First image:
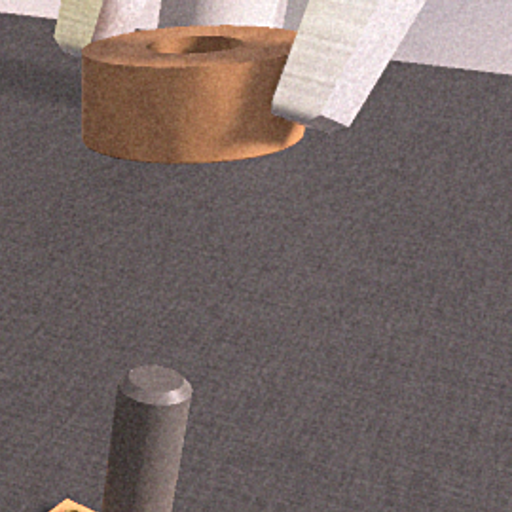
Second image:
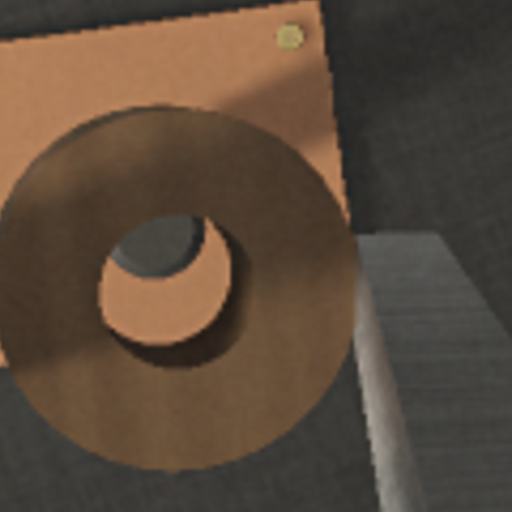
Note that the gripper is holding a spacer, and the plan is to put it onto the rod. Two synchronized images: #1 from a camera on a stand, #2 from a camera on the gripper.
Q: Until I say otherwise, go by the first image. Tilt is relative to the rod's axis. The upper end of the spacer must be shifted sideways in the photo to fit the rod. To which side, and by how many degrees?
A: Right, 6°

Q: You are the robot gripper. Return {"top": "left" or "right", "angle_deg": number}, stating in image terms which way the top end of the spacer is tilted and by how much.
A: {"top": "left", "angle_deg": 6}

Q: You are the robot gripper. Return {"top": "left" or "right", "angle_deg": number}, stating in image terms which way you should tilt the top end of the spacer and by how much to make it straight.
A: {"top": "right", "angle_deg": 6}

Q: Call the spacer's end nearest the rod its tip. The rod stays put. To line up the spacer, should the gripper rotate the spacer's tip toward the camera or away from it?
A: Rotate the tip 2° away from the camera.

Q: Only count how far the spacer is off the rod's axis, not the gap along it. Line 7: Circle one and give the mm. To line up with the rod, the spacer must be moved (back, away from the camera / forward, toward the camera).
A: Back, away from the camera, 1.5 mm
